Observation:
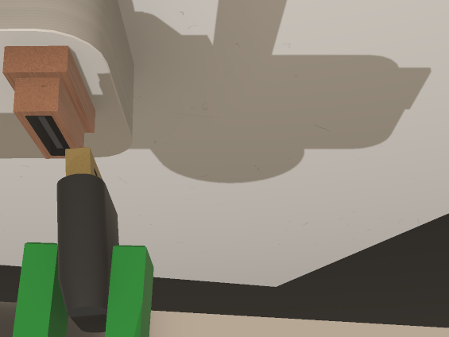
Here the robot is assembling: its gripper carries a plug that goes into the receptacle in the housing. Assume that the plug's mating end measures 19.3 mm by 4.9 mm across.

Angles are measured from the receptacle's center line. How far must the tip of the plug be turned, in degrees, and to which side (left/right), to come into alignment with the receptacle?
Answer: 4 degrees, right
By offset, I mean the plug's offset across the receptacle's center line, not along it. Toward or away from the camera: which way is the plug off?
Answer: Toward the camera
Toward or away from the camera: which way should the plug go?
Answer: Away from the camera
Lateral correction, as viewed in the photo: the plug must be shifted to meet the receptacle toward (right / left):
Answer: Left
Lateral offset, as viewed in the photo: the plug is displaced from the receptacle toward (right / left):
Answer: Right
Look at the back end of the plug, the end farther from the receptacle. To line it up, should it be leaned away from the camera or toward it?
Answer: Away
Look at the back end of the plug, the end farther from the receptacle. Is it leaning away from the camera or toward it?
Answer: Toward it
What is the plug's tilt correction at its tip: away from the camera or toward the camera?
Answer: The tip needs 8° toward the camera.
